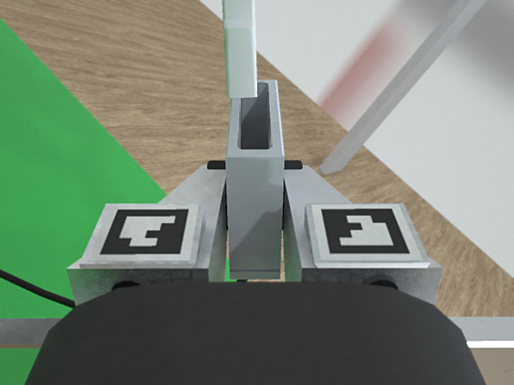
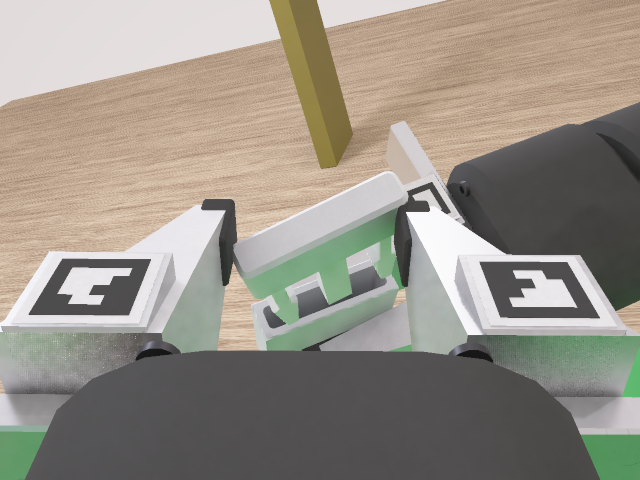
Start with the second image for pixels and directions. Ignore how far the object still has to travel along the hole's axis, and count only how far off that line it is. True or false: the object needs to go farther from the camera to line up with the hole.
True
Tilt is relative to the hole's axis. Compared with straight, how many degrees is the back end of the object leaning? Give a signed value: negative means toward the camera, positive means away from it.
-6.3°
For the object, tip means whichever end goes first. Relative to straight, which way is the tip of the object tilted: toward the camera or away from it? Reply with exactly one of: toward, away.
away
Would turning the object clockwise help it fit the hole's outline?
Yes.
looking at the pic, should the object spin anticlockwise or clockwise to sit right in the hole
clockwise
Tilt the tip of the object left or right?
Left
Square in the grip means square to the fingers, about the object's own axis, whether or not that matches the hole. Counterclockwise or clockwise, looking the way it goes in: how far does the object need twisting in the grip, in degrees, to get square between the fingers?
clockwise, 26.0 degrees
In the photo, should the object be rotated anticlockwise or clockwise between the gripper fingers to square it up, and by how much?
It should be rotated 26.0° clockwise between the fingers.
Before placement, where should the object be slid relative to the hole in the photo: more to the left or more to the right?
It should be slid more to the left.
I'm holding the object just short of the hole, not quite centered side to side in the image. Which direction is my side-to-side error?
Rightward.
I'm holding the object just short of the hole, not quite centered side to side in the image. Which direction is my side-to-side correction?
Leftward.
